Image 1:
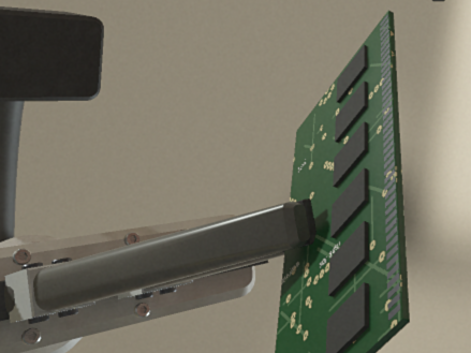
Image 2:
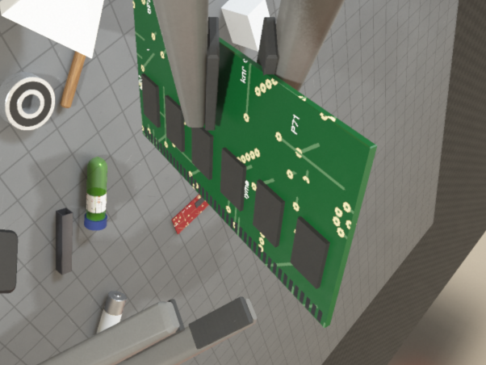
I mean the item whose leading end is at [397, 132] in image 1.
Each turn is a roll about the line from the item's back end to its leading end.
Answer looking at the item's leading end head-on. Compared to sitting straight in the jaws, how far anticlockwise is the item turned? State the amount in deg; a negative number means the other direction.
-30.9
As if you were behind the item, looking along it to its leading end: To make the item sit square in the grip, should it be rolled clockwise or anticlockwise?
Clockwise
